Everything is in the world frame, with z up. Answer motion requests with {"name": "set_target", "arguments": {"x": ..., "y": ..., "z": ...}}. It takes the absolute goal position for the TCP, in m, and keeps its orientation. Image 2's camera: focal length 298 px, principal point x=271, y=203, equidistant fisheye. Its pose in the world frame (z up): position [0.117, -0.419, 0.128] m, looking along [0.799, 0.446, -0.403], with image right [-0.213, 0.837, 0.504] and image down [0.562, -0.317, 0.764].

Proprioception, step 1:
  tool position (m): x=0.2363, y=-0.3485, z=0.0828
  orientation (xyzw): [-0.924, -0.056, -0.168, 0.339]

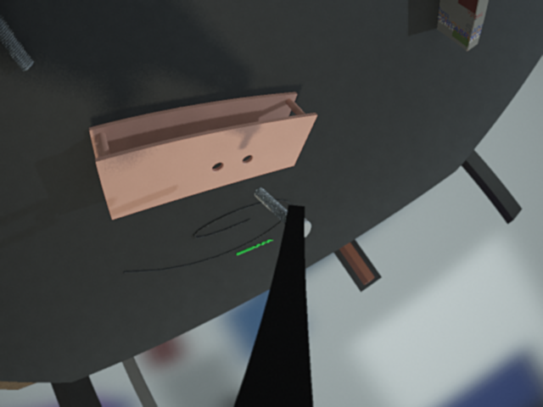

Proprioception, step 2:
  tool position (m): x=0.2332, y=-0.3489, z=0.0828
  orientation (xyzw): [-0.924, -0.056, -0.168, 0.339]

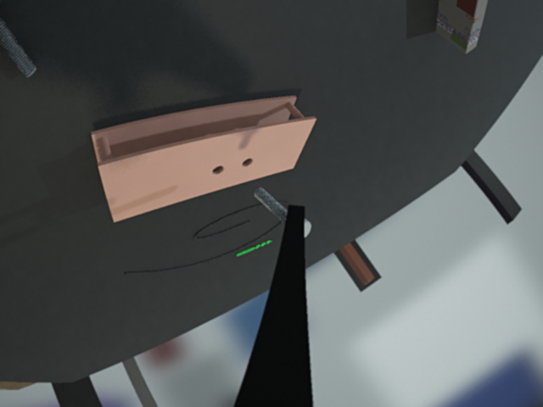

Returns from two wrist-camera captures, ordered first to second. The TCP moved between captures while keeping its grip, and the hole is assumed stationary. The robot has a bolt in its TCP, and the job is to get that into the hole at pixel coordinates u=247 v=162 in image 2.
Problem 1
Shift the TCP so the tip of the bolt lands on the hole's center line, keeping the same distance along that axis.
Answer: {"name": "set_target", "arguments": {"x": 0.2435, "y": -0.3387, "z": 0.0828}}

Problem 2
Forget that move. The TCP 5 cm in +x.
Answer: {"name": "set_target", "arguments": {"x": 0.2832, "y": -0.3489, "z": 0.0828}}
